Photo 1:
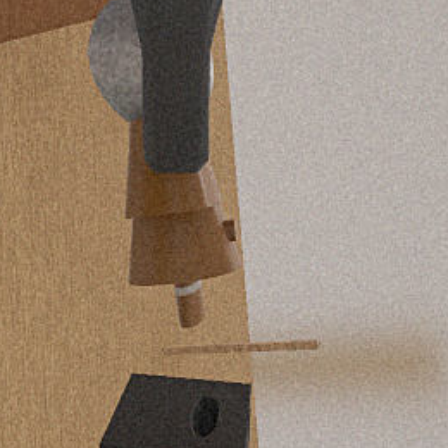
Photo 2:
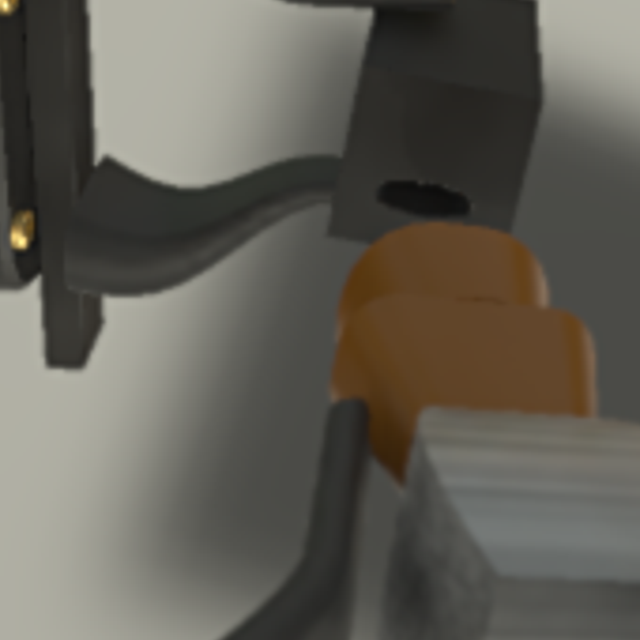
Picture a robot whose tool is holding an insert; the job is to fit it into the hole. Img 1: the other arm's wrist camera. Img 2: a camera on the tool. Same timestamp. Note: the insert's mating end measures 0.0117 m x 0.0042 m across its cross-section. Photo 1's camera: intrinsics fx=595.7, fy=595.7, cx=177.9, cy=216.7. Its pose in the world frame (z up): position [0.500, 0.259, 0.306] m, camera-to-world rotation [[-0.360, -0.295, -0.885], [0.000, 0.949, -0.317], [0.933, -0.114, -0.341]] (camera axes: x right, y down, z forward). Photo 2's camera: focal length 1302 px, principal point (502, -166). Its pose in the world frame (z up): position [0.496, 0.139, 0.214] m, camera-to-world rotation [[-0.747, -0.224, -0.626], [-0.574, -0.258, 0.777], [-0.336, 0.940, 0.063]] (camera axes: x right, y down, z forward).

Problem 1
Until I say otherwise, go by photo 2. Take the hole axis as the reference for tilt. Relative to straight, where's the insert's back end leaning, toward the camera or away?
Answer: It's leaning toward the camera.
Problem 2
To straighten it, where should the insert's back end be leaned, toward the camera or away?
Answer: It should be leaned away from the camera.
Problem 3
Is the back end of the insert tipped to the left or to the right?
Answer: right
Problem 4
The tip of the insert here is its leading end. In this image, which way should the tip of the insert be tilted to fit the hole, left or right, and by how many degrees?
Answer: Right, 12 degrees
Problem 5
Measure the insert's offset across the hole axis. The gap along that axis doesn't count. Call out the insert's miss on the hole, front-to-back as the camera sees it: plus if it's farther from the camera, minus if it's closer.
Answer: -2.4 mm
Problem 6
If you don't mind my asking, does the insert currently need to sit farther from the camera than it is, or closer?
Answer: farther
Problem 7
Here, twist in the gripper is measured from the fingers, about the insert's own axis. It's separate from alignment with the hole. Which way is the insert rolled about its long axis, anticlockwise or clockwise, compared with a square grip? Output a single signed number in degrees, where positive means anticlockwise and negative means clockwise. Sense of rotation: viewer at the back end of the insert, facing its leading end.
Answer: -13
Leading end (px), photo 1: (192, 319)
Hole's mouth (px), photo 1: (205, 414)
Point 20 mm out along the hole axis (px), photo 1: (206, 314)
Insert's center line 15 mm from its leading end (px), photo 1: (180, 235)
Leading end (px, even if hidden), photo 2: (428, 273)
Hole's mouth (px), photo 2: (424, 200)
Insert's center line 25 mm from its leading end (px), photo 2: (476, 401)
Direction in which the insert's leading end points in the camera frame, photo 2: [-0.23, -0.15, 0.96]
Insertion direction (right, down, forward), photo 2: [0.00, -0.28, 0.96]
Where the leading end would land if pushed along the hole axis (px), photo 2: (436, 184)
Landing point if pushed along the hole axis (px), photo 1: (192, 409)
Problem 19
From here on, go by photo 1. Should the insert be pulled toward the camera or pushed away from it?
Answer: pulled
